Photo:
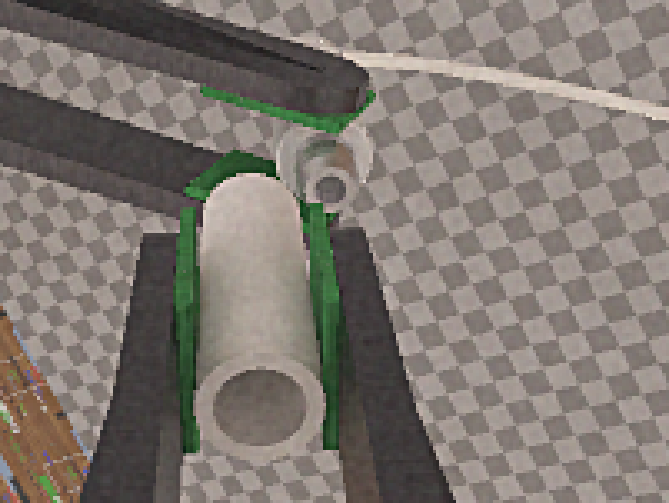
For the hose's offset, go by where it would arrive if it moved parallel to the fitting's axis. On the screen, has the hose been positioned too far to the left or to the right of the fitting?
It has been positioned too far to the left.

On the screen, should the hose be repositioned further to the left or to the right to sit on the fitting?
It should be repositioned further to the right.

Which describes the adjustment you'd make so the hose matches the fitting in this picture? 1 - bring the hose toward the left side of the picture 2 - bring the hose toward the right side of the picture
2
